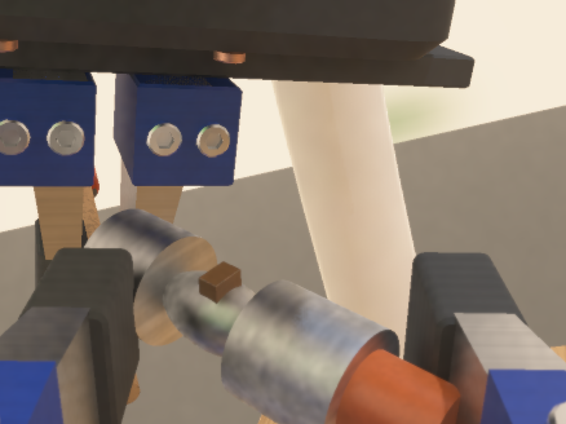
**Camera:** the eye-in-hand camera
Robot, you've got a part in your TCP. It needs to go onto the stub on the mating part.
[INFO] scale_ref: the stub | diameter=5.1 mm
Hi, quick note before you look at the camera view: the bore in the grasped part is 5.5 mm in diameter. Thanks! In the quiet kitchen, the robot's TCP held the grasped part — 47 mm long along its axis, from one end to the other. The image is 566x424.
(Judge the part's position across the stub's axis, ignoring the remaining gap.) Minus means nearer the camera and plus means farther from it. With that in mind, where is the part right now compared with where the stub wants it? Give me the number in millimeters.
-27.9 mm
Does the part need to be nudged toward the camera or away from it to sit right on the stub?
Away from it
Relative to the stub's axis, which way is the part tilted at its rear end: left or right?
right
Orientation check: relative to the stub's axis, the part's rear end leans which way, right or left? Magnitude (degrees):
right, 33°
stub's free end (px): [123, 393]
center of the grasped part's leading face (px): [119, 260]
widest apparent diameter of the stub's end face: 34 px
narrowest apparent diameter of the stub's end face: 23 px
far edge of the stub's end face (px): [126, 404]
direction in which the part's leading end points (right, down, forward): [-0.76, -0.31, 0.56]
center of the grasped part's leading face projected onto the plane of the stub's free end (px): [115, 243]
